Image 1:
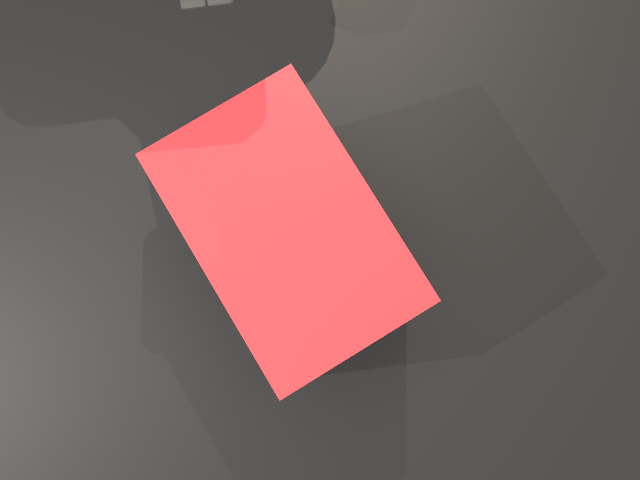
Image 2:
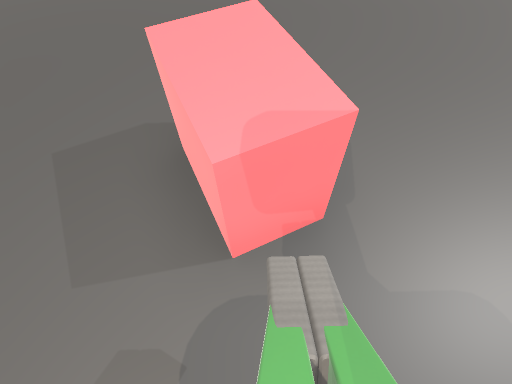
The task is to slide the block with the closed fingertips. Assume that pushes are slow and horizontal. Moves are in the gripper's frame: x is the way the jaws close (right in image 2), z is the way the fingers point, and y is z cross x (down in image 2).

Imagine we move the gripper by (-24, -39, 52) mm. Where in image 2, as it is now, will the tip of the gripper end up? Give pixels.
(220, 117)

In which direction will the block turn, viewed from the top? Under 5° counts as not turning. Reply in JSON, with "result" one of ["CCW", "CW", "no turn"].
{"result": "CW"}
